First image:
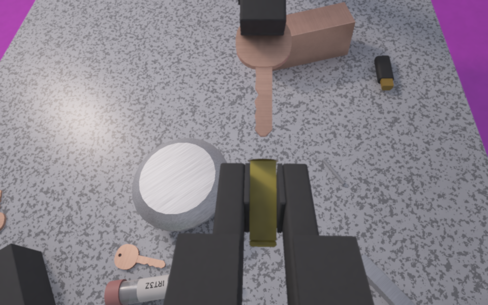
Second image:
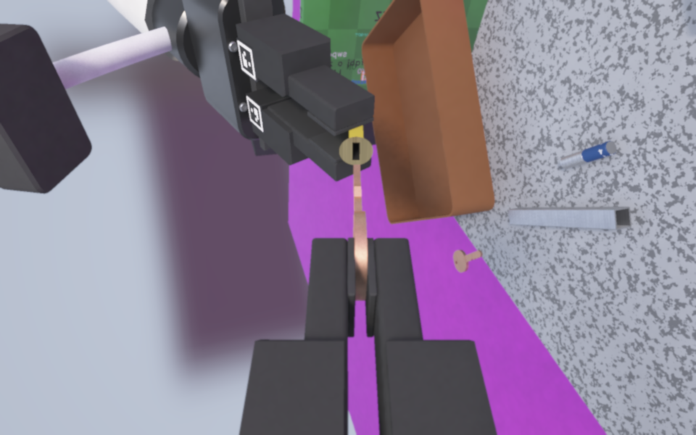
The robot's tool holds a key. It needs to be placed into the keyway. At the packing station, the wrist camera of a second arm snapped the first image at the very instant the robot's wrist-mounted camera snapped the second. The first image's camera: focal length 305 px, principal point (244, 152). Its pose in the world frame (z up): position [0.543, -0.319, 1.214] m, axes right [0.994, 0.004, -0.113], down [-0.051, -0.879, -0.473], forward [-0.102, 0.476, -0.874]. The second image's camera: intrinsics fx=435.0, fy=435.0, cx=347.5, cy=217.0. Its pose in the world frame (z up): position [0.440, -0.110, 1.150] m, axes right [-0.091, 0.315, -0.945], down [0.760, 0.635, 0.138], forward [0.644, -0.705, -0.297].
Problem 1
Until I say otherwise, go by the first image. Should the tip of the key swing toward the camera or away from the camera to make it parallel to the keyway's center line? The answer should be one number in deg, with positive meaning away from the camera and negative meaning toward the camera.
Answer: 0
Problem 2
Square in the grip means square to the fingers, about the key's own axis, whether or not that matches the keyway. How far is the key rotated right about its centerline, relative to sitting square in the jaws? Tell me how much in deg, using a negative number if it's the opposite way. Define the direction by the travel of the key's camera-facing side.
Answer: 0
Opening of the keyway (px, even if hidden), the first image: (263, 161)
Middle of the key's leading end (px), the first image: (263, 136)
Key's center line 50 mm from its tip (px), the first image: (263, 37)
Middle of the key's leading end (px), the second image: (356, 167)
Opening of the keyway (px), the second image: (356, 151)
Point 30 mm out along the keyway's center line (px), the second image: (357, 197)
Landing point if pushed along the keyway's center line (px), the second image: (356, 151)
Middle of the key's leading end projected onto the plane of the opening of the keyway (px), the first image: (263, 161)
